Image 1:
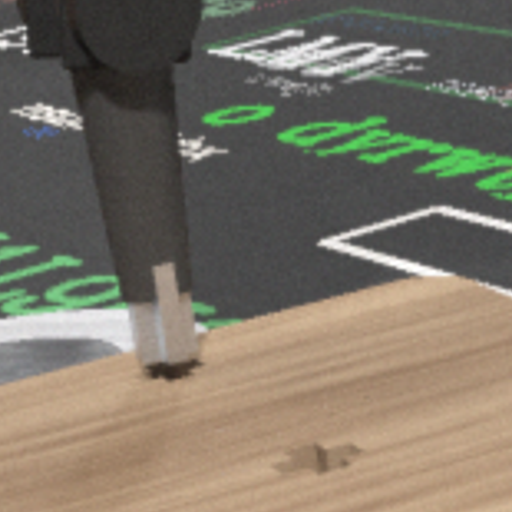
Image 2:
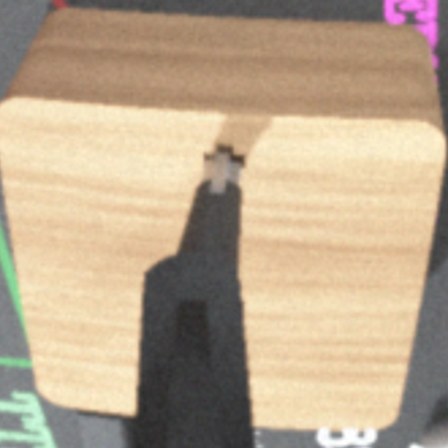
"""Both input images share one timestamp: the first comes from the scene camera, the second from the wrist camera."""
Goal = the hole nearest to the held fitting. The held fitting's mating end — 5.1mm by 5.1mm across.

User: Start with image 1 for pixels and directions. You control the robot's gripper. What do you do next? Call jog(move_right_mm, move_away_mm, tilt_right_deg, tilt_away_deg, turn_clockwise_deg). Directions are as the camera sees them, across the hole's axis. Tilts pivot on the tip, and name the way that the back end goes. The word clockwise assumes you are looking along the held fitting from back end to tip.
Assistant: jog(0.0, 0.0, 0, 0, 0)
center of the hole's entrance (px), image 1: [169, 370]
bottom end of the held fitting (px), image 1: [167, 356]
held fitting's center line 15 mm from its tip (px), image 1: [140, 183]
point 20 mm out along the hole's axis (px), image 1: [133, 139]
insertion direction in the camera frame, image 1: [0.15, 0.93, 0.34]
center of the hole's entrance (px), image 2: [224, 160]
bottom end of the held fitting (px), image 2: [223, 166]
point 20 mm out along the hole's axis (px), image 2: [207, 258]
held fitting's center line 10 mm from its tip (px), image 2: [215, 213]
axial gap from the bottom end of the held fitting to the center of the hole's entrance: 1.3 mm
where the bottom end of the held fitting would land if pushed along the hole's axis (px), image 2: [224, 160]
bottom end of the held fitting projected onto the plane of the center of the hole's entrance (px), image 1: [169, 370]
